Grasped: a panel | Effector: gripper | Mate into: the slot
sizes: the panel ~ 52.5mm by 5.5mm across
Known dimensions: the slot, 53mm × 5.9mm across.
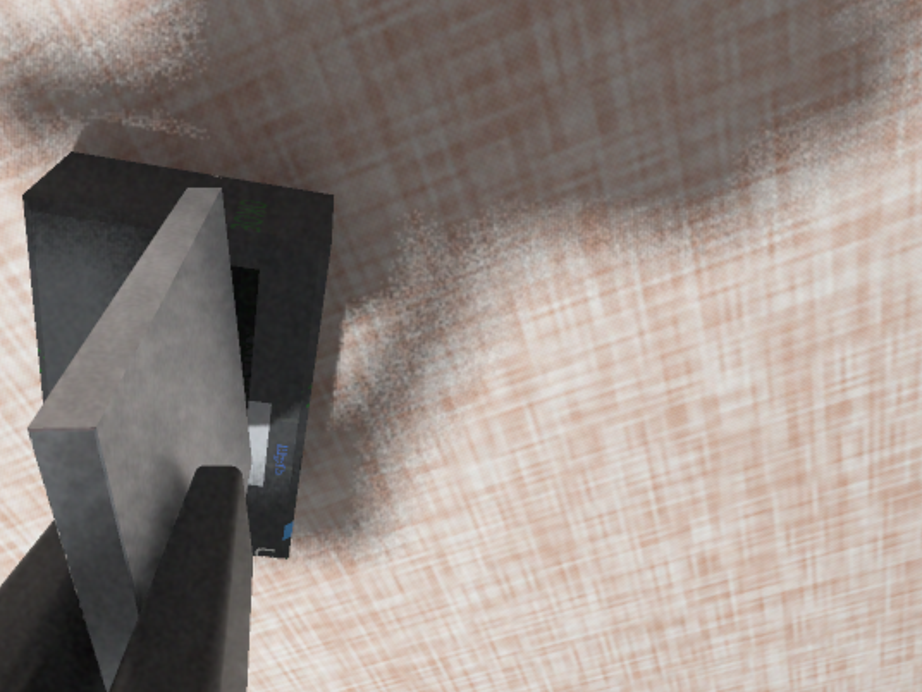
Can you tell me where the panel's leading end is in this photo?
(223, 338)
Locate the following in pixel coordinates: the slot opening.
(234, 391)
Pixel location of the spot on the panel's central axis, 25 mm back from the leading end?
(202, 406)
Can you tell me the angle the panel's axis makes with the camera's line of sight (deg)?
26°
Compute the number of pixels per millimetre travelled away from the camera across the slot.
4.2
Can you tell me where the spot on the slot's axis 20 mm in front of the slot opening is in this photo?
(221, 446)
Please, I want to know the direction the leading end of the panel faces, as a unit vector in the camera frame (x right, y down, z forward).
[-0.03, -0.57, 0.82]
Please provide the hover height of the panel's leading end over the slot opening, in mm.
10.0 mm
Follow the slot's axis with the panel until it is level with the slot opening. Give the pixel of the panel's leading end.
(230, 315)
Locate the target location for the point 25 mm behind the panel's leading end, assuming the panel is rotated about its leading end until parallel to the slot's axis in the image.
(202, 411)
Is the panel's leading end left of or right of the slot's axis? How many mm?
Left, 4.5 mm
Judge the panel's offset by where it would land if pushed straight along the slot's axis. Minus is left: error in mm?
-4.5 mm
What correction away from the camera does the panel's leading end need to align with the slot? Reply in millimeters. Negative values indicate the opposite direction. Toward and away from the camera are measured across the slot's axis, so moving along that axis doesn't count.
16.1
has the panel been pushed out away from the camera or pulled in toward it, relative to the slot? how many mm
pulled in toward the camera, 16.1 mm
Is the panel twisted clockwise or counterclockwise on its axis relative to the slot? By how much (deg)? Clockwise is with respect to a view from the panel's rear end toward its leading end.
Counterclockwise, 10°
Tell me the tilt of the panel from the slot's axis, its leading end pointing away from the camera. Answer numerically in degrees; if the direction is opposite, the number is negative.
2
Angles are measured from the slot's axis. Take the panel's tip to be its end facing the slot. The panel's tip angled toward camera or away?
away
